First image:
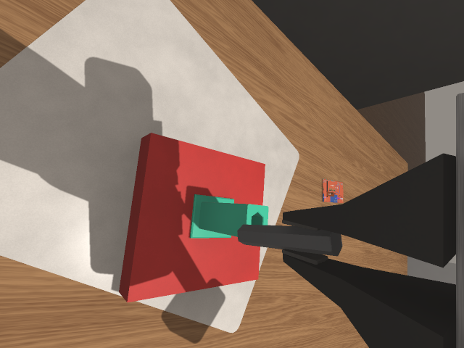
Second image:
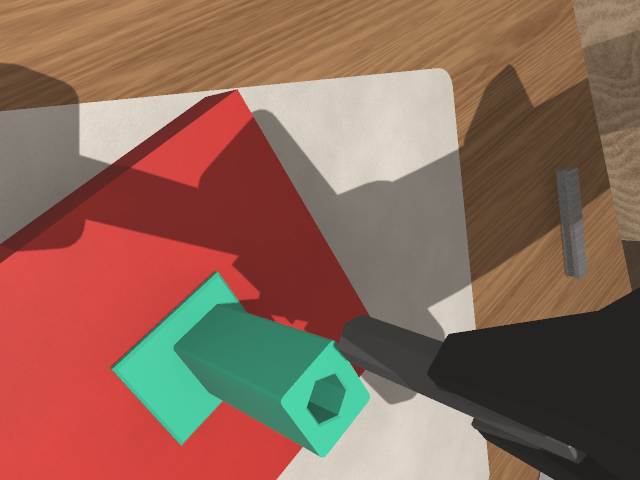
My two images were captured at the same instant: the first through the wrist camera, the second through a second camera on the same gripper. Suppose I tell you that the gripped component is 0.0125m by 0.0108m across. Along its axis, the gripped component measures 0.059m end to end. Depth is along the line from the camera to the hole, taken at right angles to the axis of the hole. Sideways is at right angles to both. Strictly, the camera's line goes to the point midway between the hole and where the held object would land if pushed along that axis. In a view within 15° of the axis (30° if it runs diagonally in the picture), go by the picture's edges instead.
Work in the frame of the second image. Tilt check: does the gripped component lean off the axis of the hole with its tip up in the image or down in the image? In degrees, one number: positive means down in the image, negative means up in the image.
-3
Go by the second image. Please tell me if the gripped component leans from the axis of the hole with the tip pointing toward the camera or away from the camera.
Toward
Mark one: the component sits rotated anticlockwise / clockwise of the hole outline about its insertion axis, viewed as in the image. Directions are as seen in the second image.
anticlockwise
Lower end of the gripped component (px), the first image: (243,234)
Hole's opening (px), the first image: (257,221)
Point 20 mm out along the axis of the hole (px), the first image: (281,224)
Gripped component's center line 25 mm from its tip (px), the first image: (275,236)
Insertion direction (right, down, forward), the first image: [-0.64, 0.07, 0.77]
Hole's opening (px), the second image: (328,399)
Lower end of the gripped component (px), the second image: (354,337)
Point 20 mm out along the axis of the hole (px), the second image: (386,425)
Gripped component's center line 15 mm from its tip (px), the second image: (399,355)
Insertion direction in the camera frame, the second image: [-0.63, -0.07, 0.77]
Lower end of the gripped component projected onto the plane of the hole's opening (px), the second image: (348,336)
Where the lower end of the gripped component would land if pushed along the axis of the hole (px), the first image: (241,234)
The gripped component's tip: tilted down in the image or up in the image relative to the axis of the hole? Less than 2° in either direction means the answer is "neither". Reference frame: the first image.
Down
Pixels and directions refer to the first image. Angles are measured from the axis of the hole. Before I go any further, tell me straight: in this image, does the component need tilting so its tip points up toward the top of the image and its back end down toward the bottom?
Yes
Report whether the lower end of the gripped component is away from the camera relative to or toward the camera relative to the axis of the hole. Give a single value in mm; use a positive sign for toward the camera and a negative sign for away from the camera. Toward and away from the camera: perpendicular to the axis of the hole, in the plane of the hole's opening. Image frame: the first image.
+13
